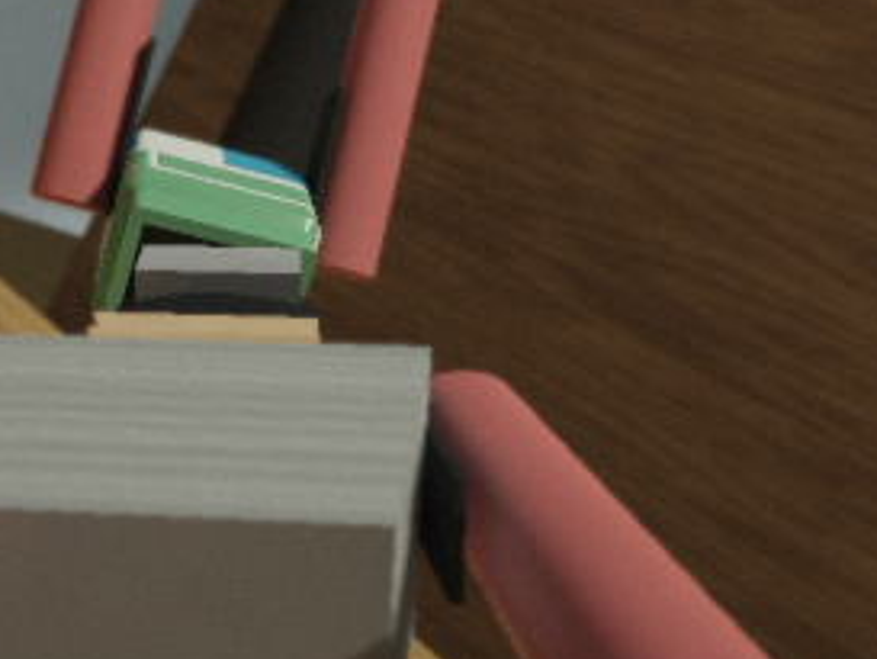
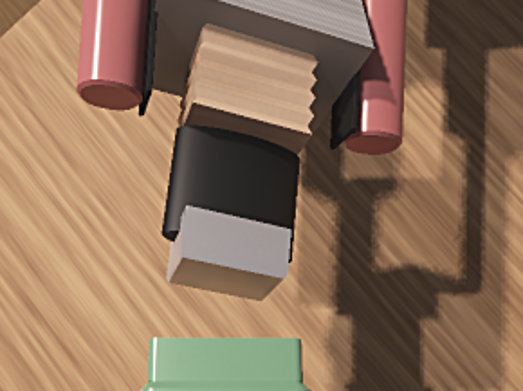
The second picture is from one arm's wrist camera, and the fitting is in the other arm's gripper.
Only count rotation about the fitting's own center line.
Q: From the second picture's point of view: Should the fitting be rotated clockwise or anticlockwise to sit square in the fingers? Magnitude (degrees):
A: 0°
